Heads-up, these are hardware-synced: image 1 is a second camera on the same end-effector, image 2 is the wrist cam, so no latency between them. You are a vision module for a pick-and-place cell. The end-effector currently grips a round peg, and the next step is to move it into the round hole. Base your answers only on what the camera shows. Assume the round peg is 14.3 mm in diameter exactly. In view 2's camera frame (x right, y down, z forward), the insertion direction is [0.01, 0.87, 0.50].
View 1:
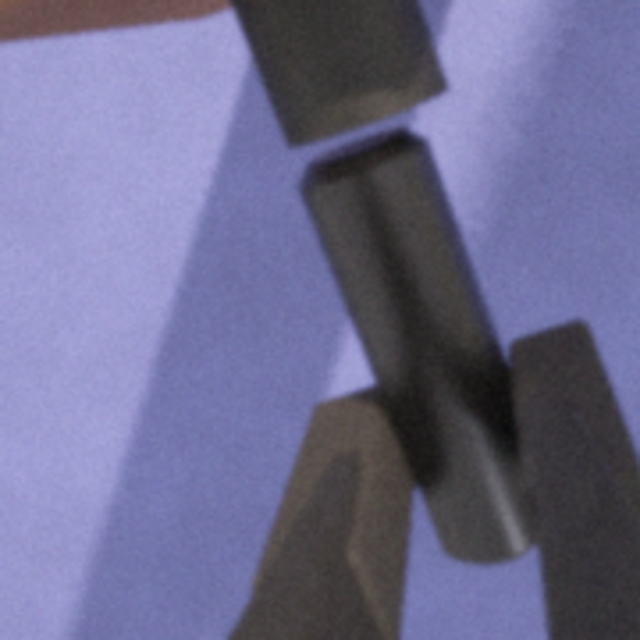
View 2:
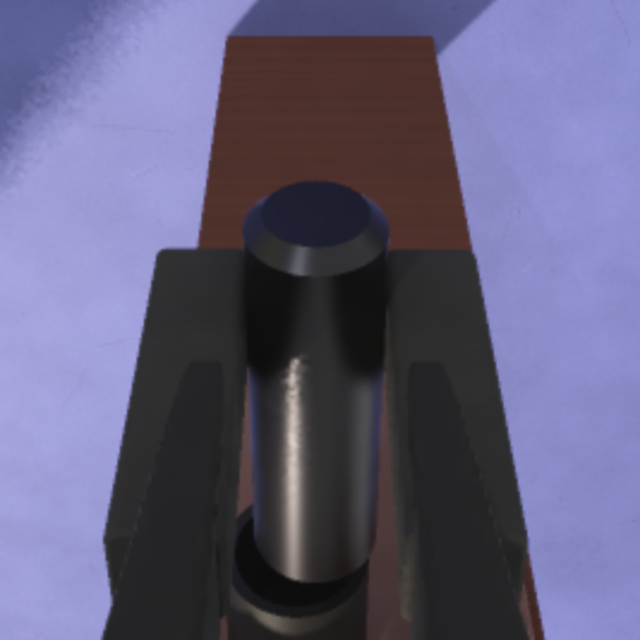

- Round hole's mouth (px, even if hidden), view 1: (368, 117)
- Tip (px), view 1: (355, 145)
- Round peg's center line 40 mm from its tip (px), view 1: (483, 481)
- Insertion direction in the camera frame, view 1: [-0.33, -0.90, -0.28]
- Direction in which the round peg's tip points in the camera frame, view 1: [-0.33, -0.90, -0.28]
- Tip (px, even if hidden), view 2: (315, 538)
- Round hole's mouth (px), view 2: (296, 551)
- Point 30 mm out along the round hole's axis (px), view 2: (294, 363)
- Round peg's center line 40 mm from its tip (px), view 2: (315, 273)
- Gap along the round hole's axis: 2.2 mm
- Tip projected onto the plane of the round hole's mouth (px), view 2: (315, 550)
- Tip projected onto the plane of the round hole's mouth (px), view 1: (347, 124)
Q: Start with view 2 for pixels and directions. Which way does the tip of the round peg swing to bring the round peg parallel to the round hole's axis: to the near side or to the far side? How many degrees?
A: 0°
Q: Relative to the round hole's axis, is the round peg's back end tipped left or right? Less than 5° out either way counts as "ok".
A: ok
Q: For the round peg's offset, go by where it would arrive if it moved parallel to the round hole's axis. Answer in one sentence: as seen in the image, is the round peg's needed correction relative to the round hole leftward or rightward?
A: Its needed correction is leftward.
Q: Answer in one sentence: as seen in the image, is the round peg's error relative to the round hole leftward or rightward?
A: Its error is rightward.
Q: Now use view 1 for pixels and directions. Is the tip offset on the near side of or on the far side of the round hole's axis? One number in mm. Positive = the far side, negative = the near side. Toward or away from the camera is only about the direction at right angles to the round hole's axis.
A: 0.4
